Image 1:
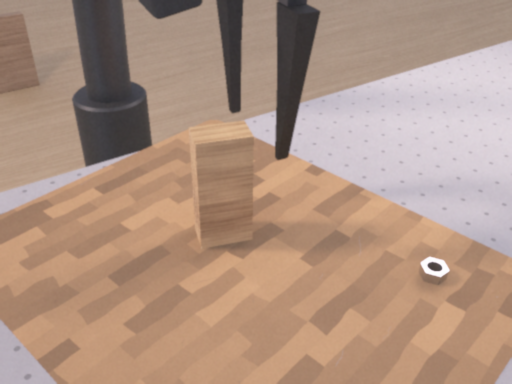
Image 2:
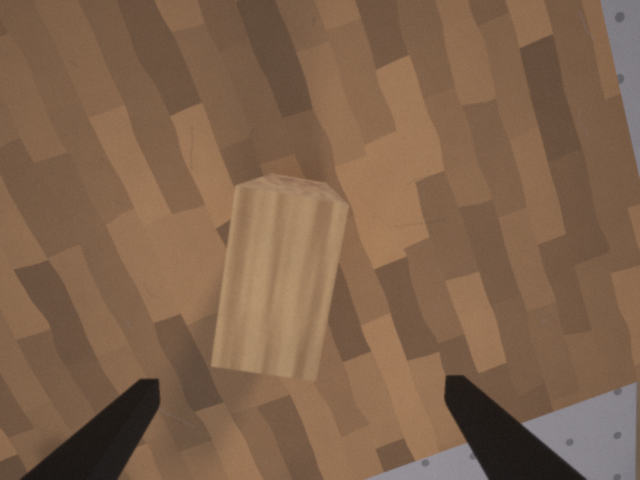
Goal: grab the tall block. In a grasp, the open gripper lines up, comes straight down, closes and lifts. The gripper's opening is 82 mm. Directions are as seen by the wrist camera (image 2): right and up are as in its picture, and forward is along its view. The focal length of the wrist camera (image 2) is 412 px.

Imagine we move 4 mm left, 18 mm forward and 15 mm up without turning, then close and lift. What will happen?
It's held firmly, and lifts cleanly.

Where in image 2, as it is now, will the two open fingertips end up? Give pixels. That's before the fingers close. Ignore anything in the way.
(169, 323) and (416, 321)

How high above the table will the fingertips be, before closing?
69 mm
